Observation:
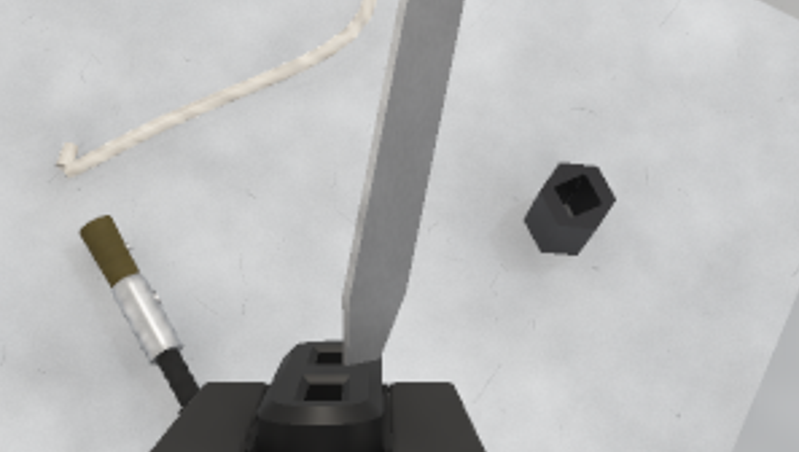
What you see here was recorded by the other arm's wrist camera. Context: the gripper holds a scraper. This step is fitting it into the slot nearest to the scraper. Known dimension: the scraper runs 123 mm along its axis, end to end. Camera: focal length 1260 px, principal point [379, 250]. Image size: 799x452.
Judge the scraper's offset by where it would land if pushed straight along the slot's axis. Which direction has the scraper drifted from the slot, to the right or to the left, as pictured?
It has drifted to the right.
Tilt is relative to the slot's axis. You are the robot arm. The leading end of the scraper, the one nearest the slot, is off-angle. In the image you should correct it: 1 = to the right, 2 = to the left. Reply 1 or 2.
1
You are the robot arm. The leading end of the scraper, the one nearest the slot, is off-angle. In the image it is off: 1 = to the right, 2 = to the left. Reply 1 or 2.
2
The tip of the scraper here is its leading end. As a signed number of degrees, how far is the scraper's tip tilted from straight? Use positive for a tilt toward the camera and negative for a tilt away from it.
-5°
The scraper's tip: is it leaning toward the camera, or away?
away
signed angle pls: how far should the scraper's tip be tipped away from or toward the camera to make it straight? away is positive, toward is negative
-5°
